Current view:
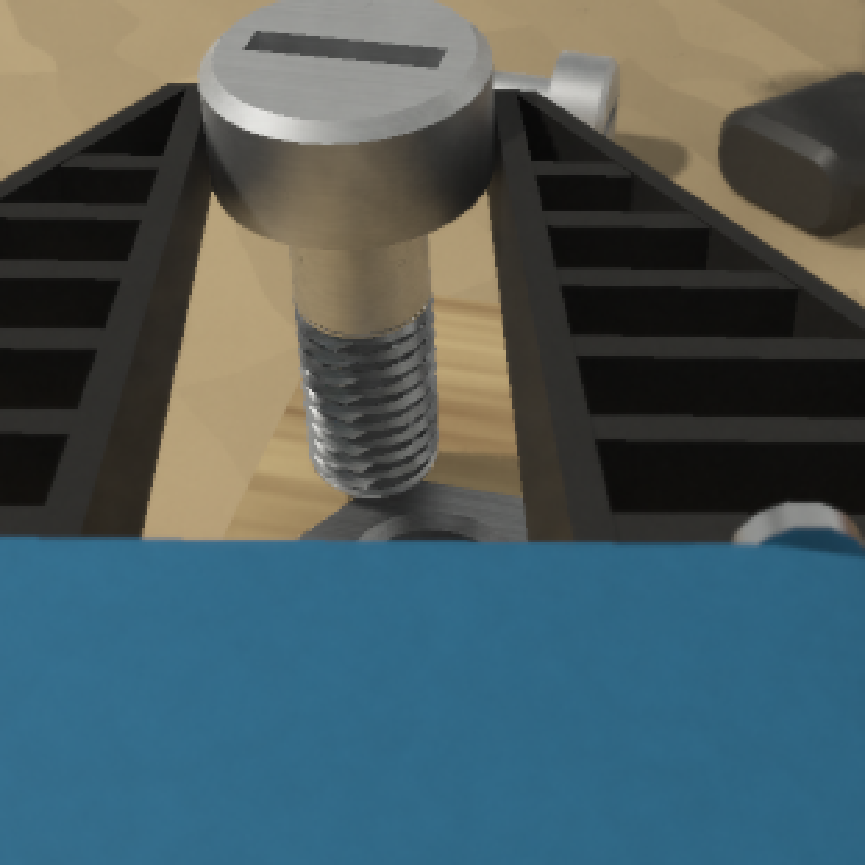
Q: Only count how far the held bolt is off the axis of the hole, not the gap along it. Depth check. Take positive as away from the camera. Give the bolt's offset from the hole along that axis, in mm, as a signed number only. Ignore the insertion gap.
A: +13.3
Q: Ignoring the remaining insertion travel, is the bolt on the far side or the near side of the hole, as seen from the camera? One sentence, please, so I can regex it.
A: It is on the far side.
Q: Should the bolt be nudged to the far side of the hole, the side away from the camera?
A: No
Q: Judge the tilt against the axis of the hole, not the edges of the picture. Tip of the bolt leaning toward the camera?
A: No
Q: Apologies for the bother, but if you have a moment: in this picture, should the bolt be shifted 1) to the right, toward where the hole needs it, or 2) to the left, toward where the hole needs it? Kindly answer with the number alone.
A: 1
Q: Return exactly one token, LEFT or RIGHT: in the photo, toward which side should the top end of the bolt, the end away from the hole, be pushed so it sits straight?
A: RIGHT
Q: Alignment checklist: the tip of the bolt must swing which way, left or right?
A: left
